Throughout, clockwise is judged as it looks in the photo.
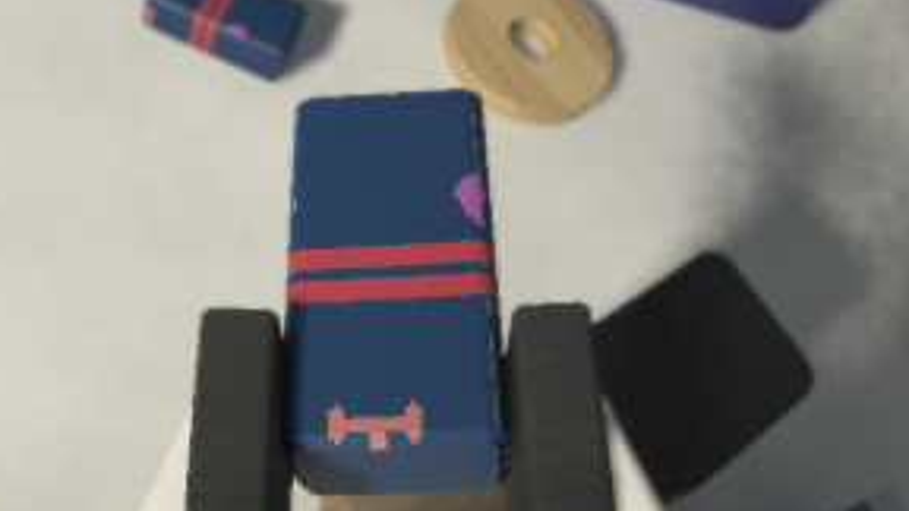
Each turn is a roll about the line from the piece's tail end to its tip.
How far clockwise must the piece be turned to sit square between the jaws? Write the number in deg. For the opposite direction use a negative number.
4.0
